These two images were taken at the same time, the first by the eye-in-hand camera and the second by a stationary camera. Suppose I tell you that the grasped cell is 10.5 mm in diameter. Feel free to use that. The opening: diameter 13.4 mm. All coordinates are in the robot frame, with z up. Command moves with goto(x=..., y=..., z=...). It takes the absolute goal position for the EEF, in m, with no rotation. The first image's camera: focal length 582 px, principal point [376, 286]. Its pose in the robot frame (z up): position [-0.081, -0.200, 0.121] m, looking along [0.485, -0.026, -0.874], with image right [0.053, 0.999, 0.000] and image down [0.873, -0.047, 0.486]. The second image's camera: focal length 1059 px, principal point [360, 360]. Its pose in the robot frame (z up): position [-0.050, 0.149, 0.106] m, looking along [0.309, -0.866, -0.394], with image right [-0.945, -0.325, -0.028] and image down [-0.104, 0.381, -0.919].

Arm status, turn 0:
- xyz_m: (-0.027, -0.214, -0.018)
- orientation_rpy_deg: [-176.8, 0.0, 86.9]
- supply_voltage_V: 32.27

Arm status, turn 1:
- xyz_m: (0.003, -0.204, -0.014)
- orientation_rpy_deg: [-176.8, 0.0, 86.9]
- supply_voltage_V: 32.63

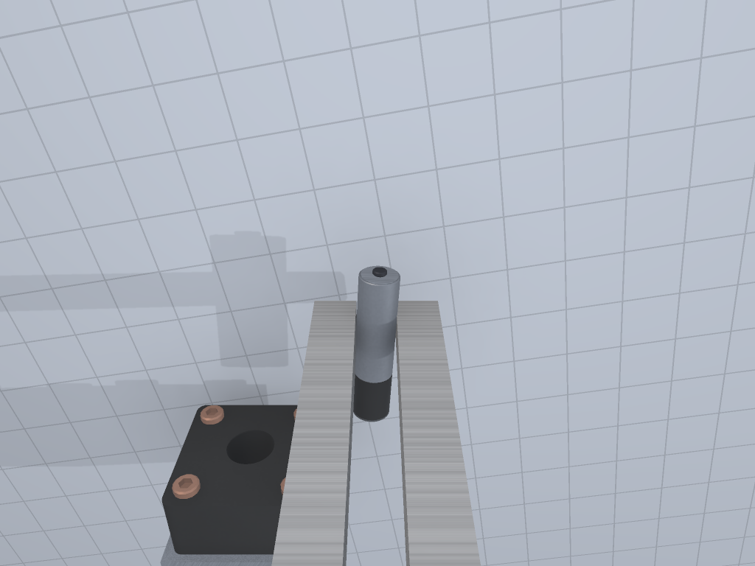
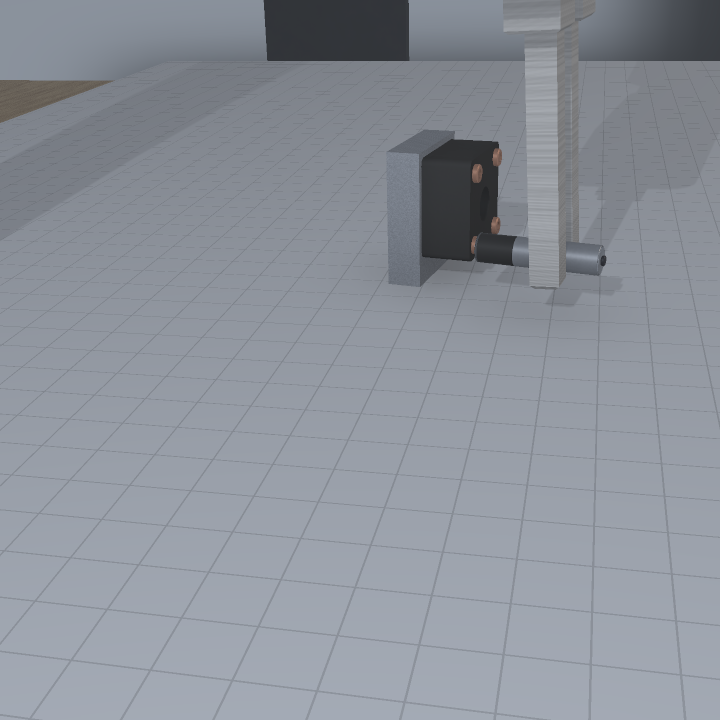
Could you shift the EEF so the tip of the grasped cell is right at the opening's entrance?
goto(x=0.009, y=-0.238, z=-0.007)

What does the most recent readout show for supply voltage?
32.63 V
